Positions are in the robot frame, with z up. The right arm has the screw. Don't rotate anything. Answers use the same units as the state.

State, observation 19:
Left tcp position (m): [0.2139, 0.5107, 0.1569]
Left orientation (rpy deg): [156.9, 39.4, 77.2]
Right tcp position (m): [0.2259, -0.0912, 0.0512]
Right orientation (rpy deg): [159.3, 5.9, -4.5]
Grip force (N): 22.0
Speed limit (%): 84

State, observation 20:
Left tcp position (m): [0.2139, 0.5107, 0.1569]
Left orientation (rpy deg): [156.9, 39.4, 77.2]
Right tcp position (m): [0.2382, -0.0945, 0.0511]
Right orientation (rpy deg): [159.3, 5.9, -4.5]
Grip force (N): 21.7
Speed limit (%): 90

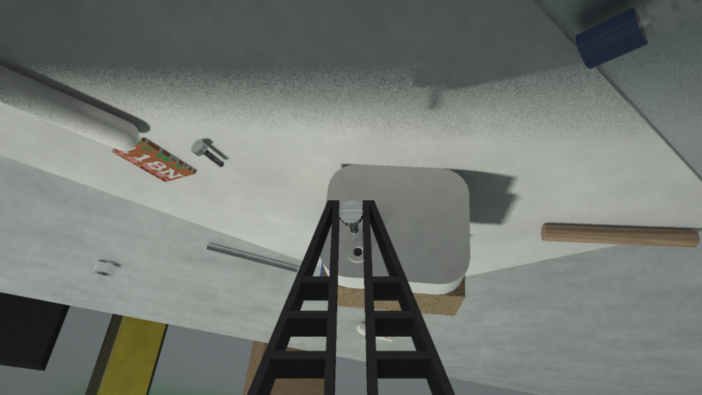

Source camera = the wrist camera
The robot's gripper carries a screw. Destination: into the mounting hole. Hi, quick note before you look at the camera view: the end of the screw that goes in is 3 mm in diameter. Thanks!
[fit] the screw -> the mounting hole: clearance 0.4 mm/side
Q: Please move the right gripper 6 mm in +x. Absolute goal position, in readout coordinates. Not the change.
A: [0.2442, -0.0945, 0.0511]

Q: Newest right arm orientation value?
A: [159.3, 5.9, -4.5]

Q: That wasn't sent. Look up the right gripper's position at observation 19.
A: [0.2259, -0.0912, 0.0512]
